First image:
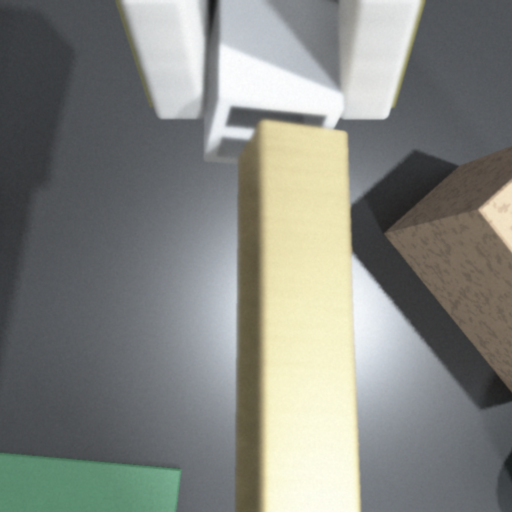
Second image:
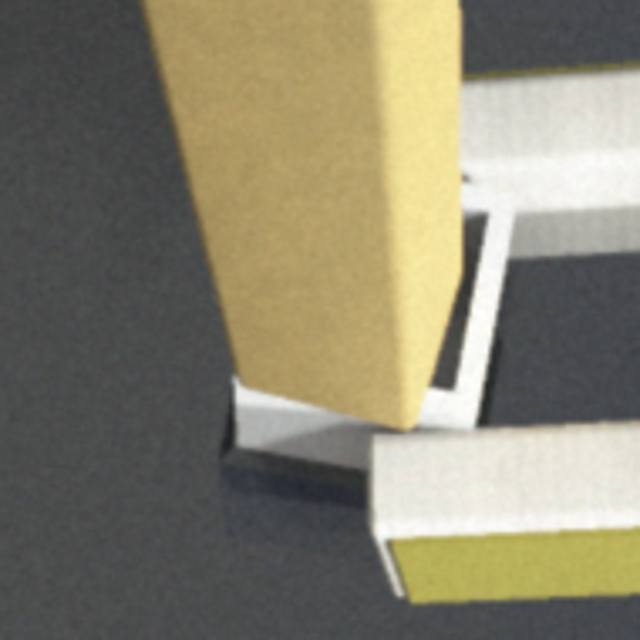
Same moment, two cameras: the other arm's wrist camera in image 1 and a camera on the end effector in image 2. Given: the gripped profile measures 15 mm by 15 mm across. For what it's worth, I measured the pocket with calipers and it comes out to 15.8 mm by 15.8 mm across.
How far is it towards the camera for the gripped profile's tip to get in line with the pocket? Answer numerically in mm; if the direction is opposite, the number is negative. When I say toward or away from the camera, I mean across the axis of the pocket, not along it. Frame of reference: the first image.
2.4
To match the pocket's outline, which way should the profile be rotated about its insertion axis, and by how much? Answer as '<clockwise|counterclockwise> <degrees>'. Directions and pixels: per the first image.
counterclockwise 5
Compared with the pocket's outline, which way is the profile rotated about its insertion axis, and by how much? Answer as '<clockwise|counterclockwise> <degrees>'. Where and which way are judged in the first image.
clockwise 5
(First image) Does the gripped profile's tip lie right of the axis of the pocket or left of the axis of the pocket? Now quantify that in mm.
3.5 mm right
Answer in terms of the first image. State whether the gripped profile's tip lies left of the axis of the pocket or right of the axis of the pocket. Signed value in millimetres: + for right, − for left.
3.5
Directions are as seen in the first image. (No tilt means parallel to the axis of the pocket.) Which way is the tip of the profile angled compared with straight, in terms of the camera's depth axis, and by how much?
Toward the camera, 4°
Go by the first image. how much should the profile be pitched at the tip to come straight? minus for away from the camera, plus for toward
-4°
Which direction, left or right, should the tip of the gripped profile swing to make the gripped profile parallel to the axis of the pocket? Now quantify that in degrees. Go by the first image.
1 deg left
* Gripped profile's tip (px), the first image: (291, 147)
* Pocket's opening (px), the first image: (269, 136)
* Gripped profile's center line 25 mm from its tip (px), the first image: (292, 288)
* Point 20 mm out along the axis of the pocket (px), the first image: (271, 246)
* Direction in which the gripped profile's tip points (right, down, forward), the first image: [0.00, -0.95, 0.31]
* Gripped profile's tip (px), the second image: (349, 323)
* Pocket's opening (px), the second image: (377, 283)
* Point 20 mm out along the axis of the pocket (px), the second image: (386, 196)
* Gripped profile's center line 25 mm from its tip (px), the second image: (335, 211)
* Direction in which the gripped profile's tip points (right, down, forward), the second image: [0.11, 0.26, 0.96]
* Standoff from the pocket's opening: 0.7 mm
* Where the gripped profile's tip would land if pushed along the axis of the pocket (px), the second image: (349, 325)
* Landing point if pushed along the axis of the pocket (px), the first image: (290, 143)
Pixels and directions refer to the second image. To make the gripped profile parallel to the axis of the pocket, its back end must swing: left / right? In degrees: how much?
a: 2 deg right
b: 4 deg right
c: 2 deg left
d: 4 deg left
b
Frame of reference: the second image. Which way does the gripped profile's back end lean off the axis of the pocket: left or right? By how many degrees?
4 deg left
